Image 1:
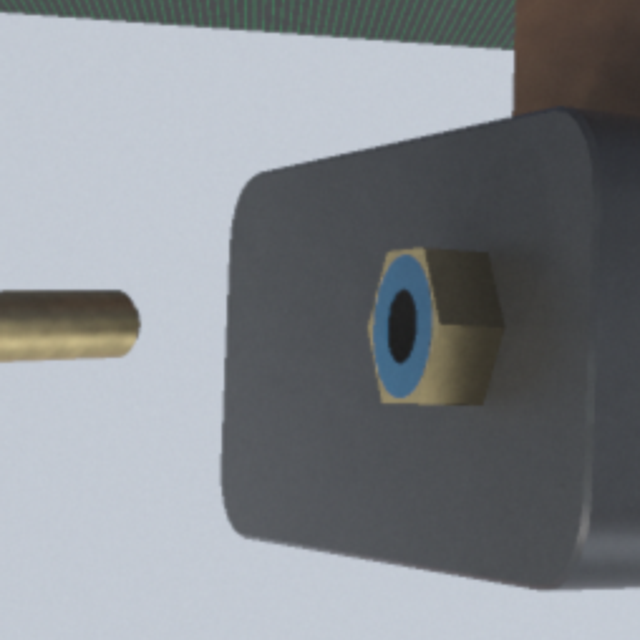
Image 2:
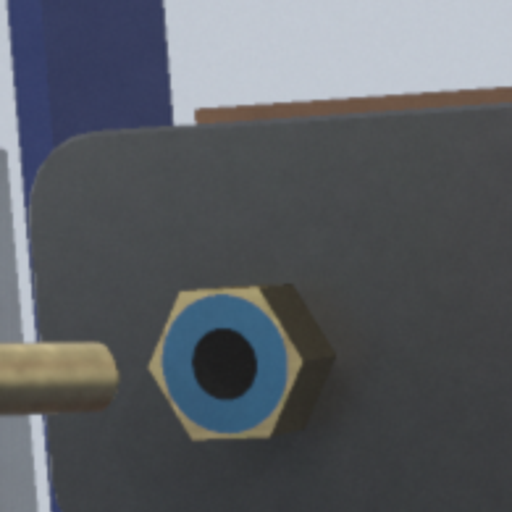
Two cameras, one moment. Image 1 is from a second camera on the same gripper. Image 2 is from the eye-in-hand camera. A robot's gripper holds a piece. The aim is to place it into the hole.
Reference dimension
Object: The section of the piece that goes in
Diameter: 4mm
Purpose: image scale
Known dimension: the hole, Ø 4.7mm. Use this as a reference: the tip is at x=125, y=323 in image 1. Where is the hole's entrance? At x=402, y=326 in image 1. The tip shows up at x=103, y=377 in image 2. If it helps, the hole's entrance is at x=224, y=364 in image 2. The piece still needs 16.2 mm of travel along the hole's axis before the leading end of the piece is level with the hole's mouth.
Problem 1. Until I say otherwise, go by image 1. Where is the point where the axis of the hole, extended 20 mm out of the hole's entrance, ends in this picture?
x=68, y=310

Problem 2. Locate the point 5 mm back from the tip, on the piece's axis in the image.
x=49, y=325

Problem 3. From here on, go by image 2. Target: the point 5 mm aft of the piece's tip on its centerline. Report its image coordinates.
x=24, y=379

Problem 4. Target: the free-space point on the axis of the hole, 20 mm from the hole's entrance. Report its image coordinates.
x=27, y=393

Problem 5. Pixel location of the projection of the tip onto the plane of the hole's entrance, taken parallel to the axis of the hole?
x=255, y=354

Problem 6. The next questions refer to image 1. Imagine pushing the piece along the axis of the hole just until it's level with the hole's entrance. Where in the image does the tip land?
x=387, y=335

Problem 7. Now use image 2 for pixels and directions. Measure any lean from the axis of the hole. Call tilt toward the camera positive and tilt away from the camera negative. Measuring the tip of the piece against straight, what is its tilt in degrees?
+19.6°

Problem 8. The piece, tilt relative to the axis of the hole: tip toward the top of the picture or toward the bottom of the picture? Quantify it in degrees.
6.0° down

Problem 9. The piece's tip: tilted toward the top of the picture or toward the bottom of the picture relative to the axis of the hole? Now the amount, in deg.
6.0° down

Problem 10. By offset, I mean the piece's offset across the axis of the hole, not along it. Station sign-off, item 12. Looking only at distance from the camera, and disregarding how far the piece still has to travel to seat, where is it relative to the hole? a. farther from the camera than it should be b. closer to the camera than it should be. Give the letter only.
b

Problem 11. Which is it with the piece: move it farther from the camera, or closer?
Move it farther from the camera, 2.3 mm.
